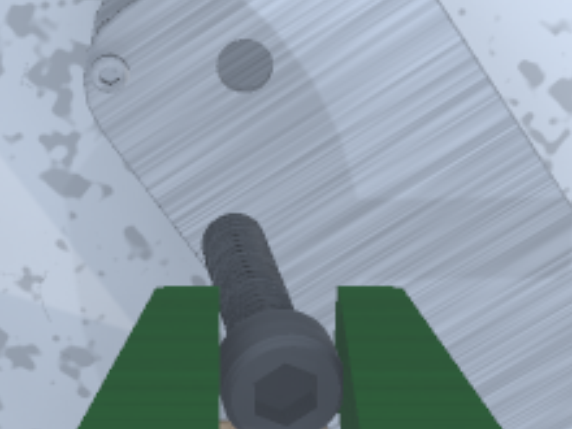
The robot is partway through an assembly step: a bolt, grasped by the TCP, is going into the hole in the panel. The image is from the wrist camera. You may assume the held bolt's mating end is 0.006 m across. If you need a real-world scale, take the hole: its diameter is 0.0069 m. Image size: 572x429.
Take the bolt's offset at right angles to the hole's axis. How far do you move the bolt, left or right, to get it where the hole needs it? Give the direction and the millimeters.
3.1 mm right
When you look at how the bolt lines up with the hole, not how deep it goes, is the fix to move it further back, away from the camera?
No
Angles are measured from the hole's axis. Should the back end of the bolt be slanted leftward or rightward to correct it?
It should be slanted leftward.
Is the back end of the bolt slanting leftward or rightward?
It slants rightward.
